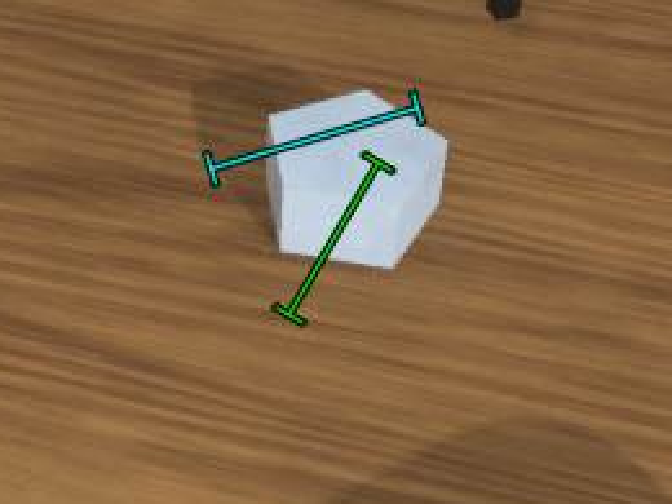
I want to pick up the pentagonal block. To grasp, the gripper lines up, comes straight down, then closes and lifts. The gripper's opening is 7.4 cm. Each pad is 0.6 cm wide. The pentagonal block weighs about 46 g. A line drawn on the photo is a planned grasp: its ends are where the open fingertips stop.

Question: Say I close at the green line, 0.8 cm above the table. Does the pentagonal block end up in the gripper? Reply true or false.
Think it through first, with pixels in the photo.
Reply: Open fingertips: (289, 314) and (378, 162)
Way in: a finger hits the pentagonal block at (391, 123).
Answer: false
